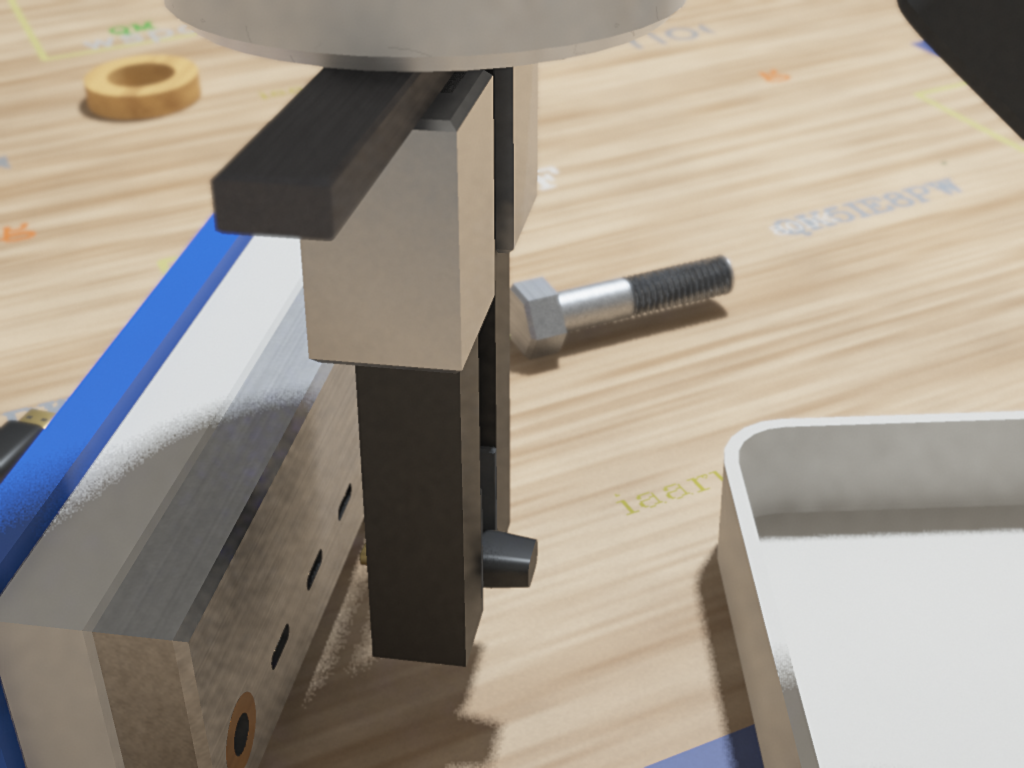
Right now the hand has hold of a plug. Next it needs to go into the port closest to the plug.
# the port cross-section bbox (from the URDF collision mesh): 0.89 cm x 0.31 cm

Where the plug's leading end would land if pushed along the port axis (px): (311, 541)
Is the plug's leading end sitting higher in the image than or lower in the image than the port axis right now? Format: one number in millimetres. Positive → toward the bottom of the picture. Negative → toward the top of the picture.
-4
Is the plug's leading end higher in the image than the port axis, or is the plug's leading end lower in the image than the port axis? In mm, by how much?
Higher, 4 mm
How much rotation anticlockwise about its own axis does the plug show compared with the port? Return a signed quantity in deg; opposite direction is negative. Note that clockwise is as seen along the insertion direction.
-4.7
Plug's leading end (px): (365, 546)
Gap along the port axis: 9 mm
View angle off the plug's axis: 75.1°
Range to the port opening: 24.2 cm
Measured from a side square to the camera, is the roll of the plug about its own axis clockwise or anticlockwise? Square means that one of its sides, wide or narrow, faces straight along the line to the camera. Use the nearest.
Anticlockwise
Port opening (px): (314, 569)
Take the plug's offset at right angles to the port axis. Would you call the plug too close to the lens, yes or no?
Yes
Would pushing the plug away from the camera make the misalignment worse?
No
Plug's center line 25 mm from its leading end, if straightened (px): (518, 561)
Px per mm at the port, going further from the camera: 1.7
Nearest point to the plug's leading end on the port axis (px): (368, 574)
